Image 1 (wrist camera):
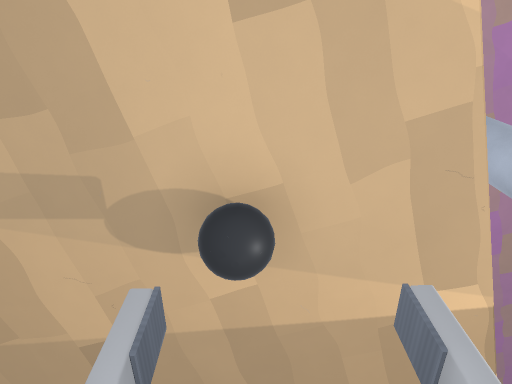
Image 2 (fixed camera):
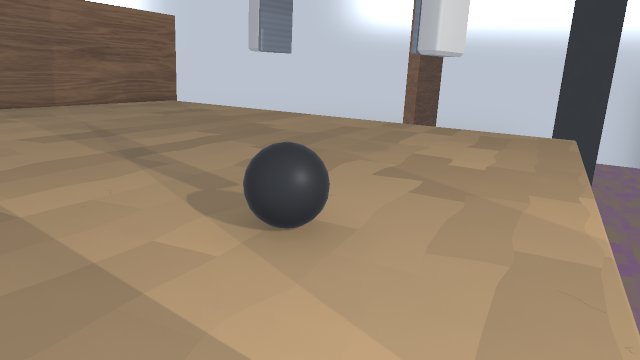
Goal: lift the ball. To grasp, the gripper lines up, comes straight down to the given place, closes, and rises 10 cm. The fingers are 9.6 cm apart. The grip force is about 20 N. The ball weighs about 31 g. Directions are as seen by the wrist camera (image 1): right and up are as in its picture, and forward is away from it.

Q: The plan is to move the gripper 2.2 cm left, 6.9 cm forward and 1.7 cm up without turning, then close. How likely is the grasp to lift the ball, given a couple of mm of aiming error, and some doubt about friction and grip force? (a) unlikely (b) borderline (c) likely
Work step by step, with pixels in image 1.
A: Open fingertips: (156, 241) and (314, 239)
Their height above the table: 2.3 cm
Way in: clear.
The fingers overlap it by 2.4 cm from their tips.
Width at the pads: 4.6 cm
Once gripped, the pads press on it head-on.
Weight: about 31 g
Center of mass: (236, 241), 0.0 cm horizontally from the middle of where it's gripped
The pads can hold that.
Answer: c
